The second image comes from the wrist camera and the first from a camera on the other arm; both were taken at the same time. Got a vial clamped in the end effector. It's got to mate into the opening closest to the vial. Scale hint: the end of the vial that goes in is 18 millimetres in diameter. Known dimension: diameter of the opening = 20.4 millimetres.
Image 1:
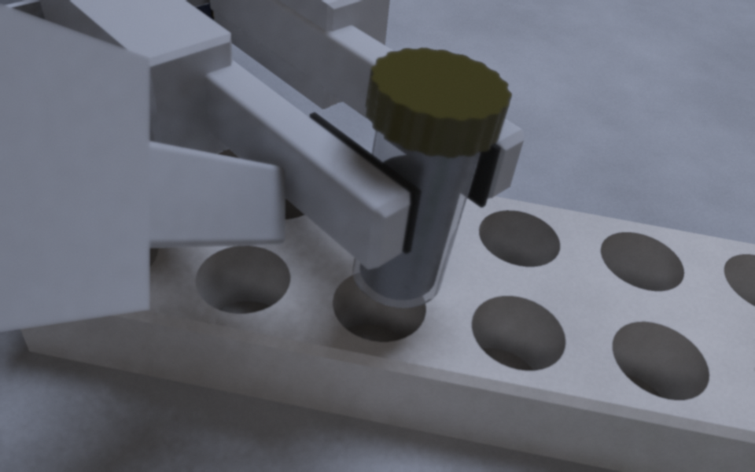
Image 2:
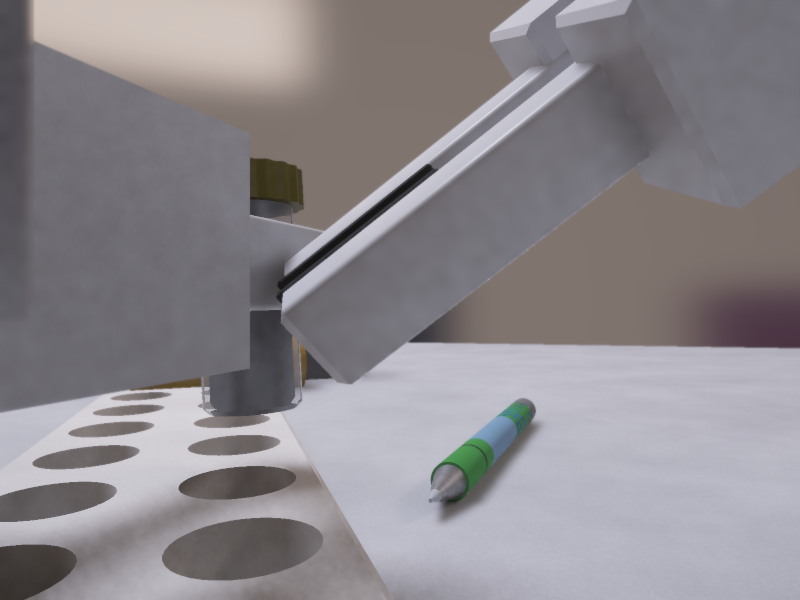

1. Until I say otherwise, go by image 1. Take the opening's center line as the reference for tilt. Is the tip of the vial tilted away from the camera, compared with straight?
No

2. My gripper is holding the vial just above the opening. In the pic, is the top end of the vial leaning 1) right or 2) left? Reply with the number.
1

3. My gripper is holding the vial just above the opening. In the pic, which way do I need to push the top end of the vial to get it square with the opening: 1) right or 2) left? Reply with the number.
2

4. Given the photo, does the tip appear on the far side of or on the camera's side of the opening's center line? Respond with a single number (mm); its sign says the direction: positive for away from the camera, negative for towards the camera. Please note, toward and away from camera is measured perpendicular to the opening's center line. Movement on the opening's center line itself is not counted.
-3

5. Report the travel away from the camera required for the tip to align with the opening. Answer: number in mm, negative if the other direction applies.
3
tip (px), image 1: (396, 277)
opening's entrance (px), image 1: (379, 304)
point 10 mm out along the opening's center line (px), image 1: (384, 272)
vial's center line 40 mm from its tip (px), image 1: (436, 103)
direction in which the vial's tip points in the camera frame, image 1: [-0.14, 0.74, 0.66]
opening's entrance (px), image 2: (238, 481)
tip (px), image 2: (254, 409)
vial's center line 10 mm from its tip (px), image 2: (251, 355)
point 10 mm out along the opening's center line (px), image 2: (237, 425)
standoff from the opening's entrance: 12 mm
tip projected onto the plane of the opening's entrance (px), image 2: (255, 475)
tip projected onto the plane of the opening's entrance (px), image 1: (389, 317)

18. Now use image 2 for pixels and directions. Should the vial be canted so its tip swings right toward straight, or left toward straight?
Left

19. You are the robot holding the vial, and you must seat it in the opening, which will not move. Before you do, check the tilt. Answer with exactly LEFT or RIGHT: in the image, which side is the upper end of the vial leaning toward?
LEFT
